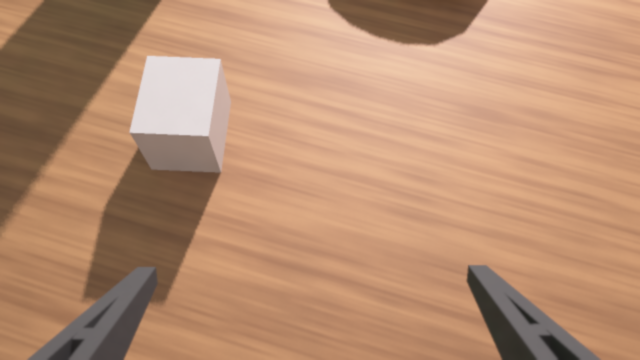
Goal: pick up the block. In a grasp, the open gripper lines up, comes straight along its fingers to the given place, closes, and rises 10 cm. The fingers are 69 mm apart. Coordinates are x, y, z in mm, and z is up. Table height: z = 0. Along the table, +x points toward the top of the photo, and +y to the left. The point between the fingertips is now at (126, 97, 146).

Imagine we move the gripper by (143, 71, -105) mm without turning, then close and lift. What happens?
It slips out as the fingers close.

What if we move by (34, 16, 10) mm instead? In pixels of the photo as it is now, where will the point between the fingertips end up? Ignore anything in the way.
(242, 120)

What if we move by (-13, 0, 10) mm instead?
(312, 322)
